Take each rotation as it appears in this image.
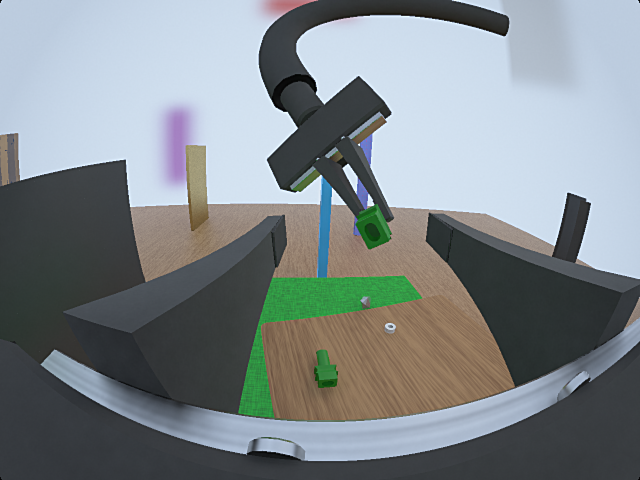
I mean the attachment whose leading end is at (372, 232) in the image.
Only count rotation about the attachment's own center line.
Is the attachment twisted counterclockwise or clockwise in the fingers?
Clockwise
